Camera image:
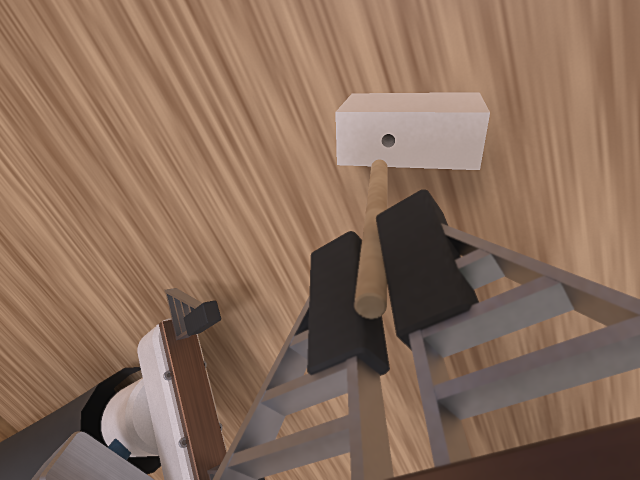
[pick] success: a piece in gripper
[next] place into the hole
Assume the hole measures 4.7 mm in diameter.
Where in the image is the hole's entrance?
(388, 140)
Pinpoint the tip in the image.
(379, 167)
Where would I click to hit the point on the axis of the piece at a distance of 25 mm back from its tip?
(377, 202)
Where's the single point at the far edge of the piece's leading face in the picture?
(376, 174)
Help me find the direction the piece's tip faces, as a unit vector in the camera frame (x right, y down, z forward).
[0.15, -0.49, 0.86]
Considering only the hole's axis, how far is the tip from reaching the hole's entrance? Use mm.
31.1 mm
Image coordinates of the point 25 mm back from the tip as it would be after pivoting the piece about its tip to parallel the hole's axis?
(366, 206)
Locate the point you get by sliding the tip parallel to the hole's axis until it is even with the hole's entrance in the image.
(389, 135)
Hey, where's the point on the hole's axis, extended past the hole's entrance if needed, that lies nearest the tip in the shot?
(377, 173)
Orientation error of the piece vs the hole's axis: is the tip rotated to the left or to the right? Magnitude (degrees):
Left, 4.4 deg
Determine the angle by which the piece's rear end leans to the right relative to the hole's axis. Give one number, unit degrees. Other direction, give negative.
4.4
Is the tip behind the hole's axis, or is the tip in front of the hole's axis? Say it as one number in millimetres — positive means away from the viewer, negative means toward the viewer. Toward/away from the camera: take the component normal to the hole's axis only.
-1.9
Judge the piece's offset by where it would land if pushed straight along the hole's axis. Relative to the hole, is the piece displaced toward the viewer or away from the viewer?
Toward the viewer
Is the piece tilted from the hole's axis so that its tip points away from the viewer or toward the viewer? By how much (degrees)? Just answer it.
Away, 3.6 deg
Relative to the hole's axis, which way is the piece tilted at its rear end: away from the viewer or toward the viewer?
Toward
